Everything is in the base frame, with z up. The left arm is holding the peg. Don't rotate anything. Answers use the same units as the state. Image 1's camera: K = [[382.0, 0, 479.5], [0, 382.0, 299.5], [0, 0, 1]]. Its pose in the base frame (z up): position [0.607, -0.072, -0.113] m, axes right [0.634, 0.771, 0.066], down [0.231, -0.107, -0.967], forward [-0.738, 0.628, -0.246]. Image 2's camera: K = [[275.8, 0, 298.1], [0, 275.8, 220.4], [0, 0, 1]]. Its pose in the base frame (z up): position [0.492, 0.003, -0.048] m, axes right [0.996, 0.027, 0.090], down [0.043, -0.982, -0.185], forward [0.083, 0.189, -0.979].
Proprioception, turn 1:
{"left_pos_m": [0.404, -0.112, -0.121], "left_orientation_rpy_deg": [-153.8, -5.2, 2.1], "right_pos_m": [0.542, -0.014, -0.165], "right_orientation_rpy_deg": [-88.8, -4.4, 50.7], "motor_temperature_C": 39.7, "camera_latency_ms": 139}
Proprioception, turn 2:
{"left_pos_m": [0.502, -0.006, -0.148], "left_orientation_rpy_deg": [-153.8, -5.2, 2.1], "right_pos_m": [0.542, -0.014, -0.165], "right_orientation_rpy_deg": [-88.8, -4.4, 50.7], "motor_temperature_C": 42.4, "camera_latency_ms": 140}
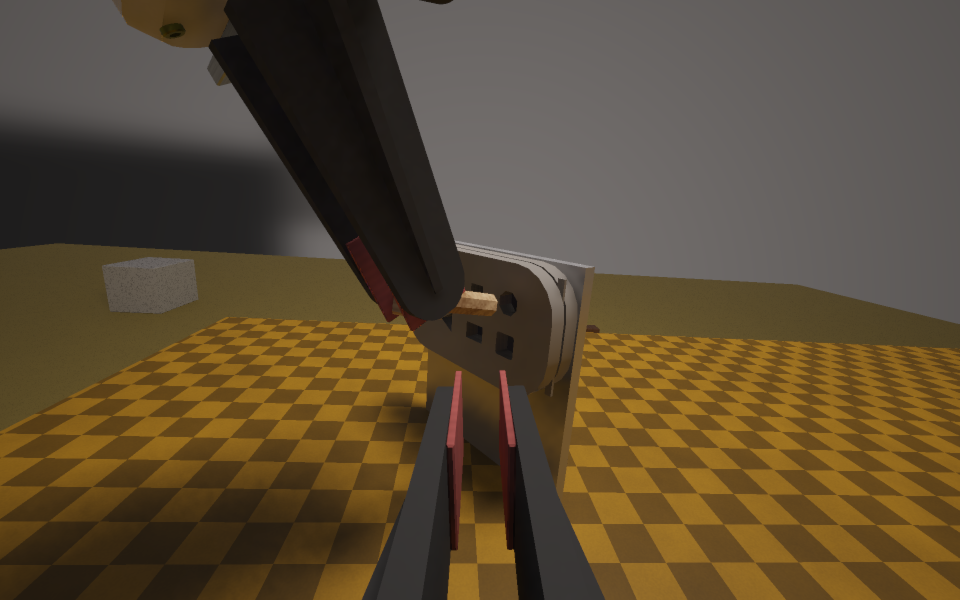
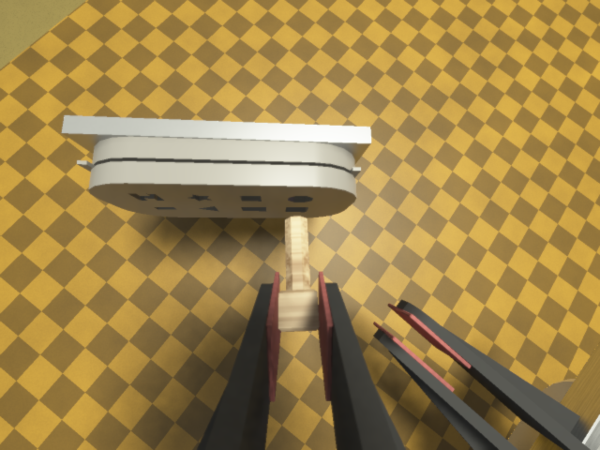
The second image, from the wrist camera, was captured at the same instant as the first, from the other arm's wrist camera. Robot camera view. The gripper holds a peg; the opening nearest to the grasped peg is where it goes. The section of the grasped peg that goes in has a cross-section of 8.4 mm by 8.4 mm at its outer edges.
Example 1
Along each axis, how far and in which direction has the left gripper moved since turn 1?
[0.098, 0.106, -0.027]

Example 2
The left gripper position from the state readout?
[0.502, -0.006, -0.148]
